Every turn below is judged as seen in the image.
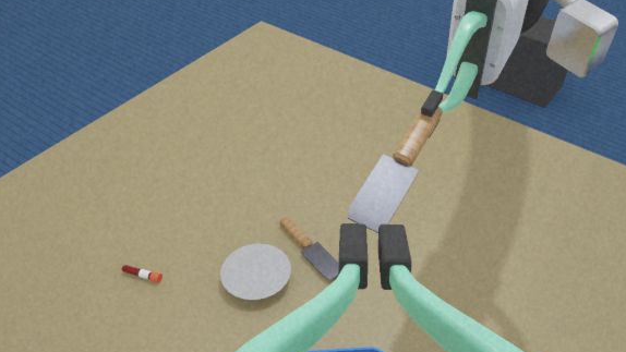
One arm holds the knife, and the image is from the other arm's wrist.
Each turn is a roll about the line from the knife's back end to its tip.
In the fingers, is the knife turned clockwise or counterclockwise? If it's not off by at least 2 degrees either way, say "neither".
clockwise
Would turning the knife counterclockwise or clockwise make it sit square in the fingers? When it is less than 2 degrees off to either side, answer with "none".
counterclockwise
